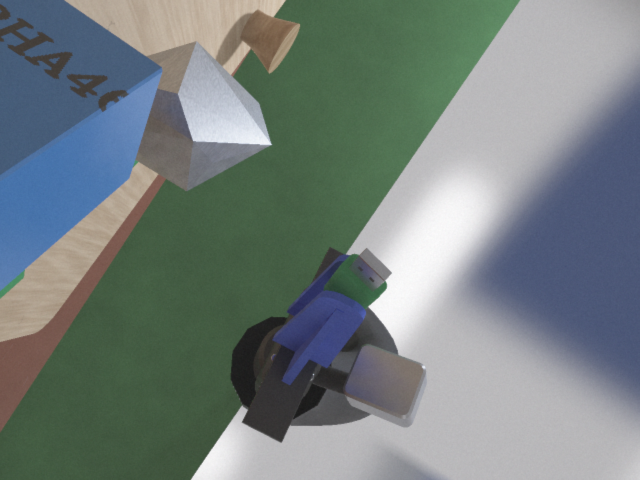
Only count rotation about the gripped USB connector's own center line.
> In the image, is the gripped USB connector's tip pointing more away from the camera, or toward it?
Toward
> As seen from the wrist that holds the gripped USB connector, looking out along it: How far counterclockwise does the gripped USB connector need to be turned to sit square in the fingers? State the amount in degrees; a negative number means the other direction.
-18
